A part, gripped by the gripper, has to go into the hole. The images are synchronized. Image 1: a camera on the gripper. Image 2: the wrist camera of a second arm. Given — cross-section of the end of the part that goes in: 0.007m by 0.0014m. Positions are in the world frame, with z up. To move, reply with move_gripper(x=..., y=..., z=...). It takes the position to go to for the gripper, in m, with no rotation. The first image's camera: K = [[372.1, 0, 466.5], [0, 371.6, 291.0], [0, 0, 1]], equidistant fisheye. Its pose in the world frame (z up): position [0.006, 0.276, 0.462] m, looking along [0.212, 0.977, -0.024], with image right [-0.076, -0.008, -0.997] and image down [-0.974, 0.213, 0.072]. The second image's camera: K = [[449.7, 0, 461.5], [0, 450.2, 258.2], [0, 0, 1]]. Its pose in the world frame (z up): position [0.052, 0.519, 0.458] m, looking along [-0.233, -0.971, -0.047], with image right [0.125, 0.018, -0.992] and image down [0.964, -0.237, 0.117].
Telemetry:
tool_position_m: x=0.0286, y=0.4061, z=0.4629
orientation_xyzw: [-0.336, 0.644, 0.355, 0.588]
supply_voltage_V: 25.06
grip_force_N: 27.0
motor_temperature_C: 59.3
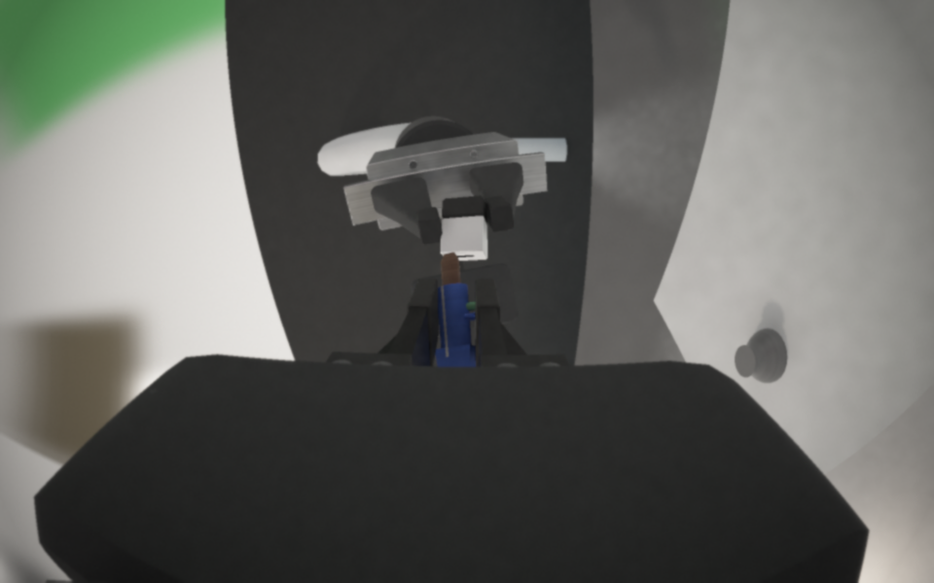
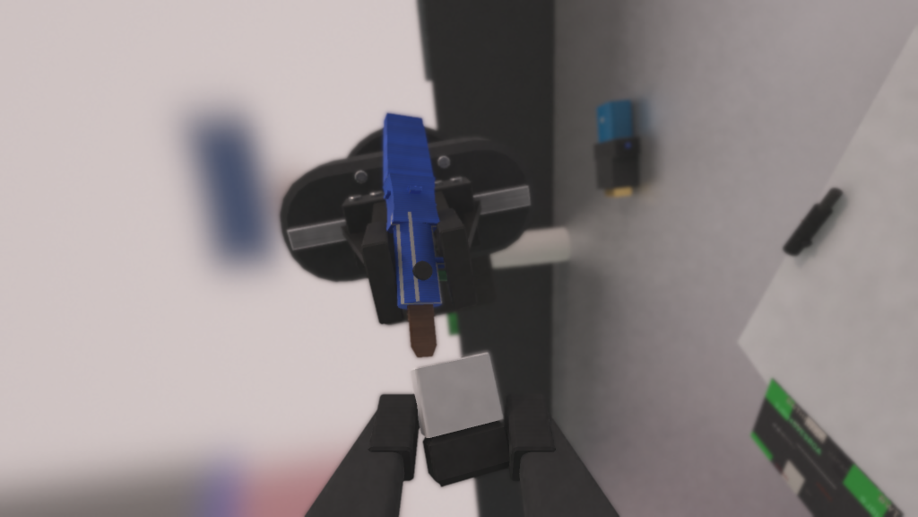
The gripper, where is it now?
x=0.0286, y=0.4061, z=0.4629
